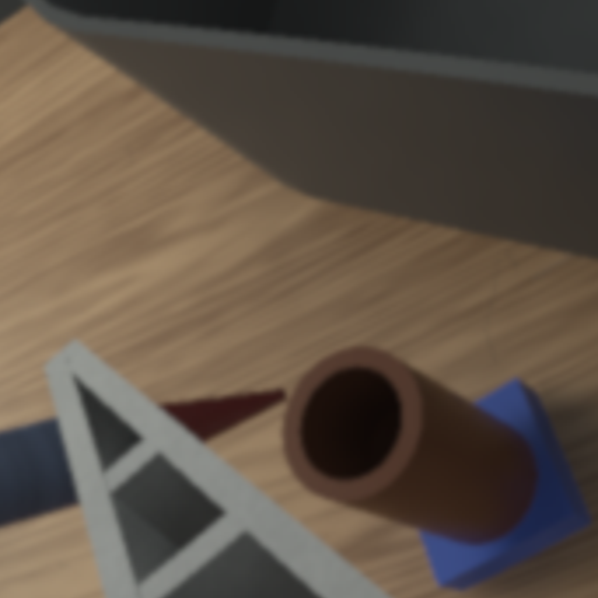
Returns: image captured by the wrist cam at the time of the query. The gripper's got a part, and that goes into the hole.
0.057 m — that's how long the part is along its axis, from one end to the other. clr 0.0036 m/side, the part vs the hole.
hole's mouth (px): [350, 423]
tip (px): [282, 394]
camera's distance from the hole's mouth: 16.3 cm
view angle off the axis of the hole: 29 degrees

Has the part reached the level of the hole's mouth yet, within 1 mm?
no
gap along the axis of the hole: 20 mm
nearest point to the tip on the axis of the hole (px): [276, 389]
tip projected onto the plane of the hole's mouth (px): [355, 428]

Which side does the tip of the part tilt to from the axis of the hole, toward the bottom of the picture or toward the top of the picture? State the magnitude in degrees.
33 degrees up

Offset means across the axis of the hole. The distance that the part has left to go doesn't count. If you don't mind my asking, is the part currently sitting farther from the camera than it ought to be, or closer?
closer

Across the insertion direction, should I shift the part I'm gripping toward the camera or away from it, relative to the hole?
I should shift it away from the camera.

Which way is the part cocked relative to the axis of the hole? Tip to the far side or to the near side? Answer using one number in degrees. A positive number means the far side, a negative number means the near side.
-13

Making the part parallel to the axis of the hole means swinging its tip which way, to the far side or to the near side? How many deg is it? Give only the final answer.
13 degrees to the far side
